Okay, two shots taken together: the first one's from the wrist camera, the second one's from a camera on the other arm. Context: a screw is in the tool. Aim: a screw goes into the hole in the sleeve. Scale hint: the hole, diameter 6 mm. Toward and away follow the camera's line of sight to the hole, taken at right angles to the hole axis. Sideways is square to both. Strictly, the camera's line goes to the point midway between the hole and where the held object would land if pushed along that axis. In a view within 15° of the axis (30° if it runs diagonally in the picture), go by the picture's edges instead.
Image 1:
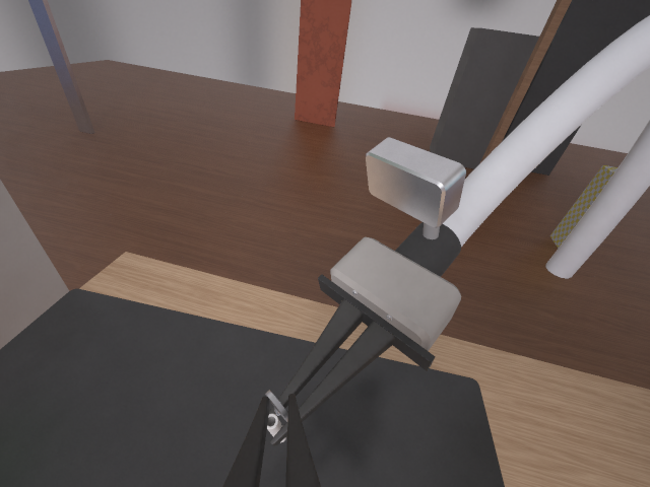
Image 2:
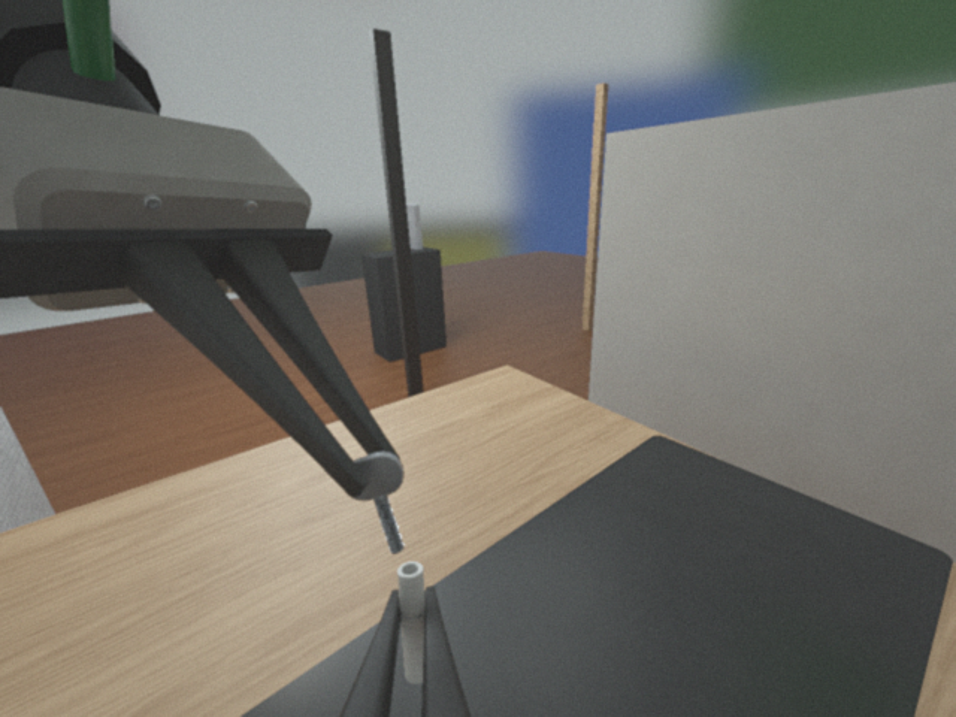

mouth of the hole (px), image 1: [271, 421]
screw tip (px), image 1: [279, 411]
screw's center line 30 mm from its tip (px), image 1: [278, 405]
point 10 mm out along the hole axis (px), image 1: [268, 417]
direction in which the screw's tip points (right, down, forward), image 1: [-0.11, 0.57, 0.82]
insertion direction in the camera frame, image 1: [0.05, 0.69, 0.72]
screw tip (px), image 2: [397, 549]
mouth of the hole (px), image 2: [410, 568]
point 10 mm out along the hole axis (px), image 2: [408, 543]
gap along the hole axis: 1.23 cm
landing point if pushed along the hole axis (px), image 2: [400, 582]
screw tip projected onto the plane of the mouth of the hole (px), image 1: [281, 416]
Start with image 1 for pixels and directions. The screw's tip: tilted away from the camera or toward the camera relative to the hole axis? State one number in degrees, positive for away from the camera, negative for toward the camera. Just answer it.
13
